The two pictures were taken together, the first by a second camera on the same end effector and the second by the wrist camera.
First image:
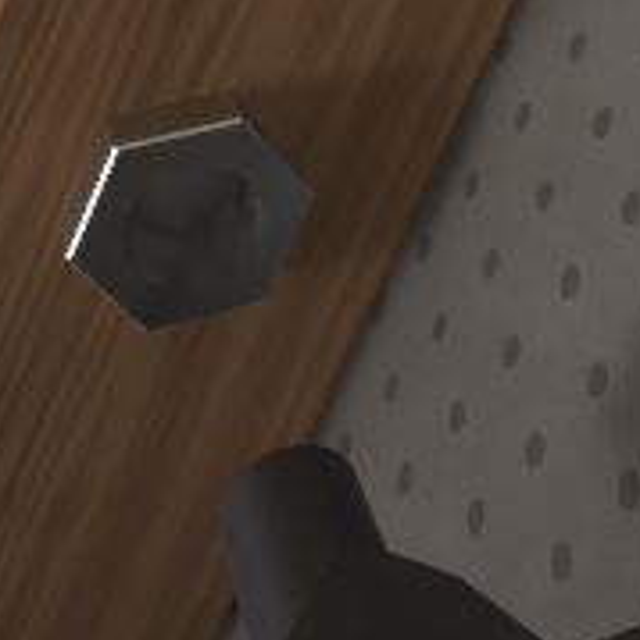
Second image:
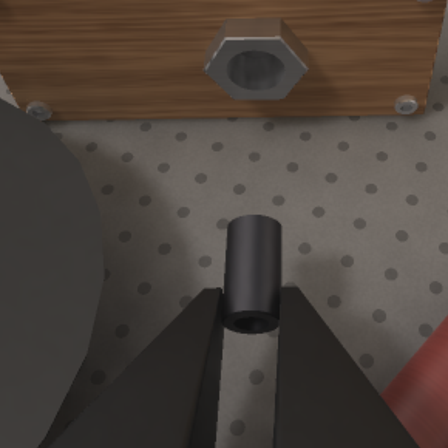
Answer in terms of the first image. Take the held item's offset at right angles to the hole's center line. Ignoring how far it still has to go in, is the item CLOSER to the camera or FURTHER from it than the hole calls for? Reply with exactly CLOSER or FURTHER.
CLOSER
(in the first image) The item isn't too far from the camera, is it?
No, it isn't.
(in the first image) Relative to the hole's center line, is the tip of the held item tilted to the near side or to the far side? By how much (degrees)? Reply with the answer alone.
0.1° to the far side
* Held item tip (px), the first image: (289, 506)
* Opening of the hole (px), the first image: (193, 228)
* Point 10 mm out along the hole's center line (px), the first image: (212, 284)
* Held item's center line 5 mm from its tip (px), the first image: (305, 554)
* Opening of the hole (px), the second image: (255, 71)
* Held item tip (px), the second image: (254, 228)
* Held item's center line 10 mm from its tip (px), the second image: (253, 276)
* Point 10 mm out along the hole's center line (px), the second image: (254, 104)
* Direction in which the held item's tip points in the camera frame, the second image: [-0.02, -0.80, 0.60]
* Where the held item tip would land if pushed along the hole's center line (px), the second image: (260, 68)
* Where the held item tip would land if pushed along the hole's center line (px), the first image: (191, 216)
